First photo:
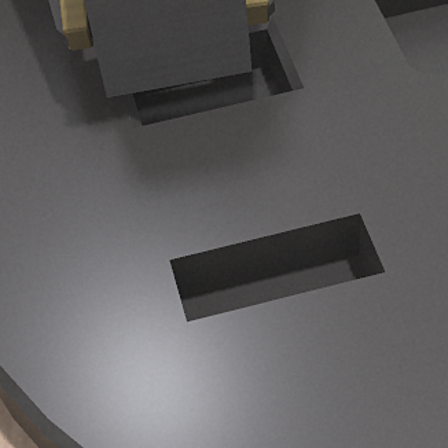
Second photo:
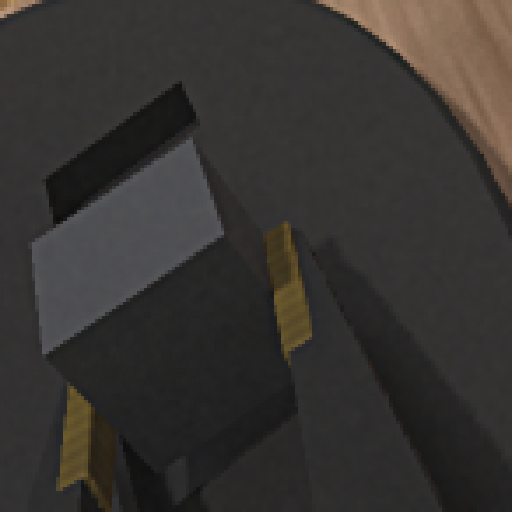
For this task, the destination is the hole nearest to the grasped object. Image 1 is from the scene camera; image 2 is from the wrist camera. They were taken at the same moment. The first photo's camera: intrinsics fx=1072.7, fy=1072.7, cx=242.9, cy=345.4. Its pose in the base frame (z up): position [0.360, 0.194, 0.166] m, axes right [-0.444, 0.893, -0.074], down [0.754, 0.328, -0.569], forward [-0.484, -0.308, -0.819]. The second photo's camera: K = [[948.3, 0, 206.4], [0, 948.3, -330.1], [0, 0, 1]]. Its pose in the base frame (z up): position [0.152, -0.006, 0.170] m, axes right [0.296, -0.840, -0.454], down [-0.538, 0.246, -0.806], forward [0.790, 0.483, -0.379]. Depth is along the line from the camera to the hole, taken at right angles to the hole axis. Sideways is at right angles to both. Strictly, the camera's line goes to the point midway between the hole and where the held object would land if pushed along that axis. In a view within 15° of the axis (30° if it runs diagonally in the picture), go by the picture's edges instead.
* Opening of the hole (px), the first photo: (205, 69)
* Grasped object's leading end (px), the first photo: (173, 54)
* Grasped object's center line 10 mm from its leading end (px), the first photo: (166, 14)
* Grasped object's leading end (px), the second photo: (223, 359)
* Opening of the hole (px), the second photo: (202, 392)
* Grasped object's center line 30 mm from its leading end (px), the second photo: (134, 253)
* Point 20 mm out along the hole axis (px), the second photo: (144, 326)
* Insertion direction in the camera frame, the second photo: [0.45, 0.81, 0.38]
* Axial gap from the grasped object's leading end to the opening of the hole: 4.7 mm
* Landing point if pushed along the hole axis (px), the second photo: (236, 374)
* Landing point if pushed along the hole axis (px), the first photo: (175, 72)
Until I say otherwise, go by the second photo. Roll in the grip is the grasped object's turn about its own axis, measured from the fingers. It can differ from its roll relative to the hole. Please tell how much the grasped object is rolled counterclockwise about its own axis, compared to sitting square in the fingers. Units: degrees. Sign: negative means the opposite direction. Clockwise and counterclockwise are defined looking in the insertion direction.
3.3
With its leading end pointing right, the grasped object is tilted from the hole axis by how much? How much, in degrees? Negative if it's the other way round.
0.0
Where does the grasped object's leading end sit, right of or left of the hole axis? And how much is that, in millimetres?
Right, 5.5 mm
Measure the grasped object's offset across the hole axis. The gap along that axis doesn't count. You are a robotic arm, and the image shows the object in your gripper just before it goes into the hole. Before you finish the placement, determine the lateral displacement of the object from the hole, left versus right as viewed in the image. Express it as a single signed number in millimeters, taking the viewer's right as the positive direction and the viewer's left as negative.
+5.5 mm
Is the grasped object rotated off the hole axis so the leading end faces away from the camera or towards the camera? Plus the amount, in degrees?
0.0°
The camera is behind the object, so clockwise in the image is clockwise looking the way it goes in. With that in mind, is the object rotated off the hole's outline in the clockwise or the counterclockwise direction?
It's rotated off in the clockwise direction.
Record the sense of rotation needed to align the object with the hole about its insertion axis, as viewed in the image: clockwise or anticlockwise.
anticlockwise
